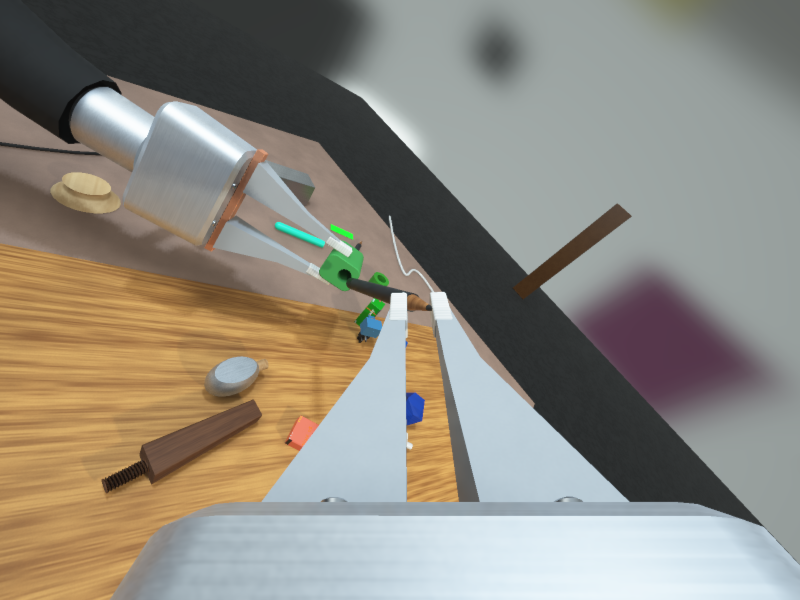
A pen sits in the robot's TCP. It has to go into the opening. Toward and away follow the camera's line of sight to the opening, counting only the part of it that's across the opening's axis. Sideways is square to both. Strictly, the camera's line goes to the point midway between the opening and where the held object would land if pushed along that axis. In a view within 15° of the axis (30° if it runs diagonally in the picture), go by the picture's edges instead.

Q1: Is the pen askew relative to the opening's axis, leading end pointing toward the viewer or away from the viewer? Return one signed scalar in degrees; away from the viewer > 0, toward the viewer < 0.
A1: 21
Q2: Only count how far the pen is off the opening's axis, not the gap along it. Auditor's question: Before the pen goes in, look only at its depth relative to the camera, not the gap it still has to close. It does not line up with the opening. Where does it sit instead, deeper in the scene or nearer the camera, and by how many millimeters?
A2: Nearer the camera, 4.6 mm
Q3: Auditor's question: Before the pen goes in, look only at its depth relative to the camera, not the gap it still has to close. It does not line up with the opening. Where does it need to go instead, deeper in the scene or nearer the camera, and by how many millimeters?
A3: Deeper in the scene, 4.6 mm
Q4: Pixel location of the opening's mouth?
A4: [344, 275]
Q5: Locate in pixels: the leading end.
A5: [351, 283]
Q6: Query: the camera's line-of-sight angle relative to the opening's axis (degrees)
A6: 20
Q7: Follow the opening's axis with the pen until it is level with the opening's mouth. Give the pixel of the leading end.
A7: [354, 274]
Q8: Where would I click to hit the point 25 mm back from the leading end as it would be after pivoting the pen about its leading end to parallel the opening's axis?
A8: [348, 294]
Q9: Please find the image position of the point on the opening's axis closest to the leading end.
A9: [340, 285]
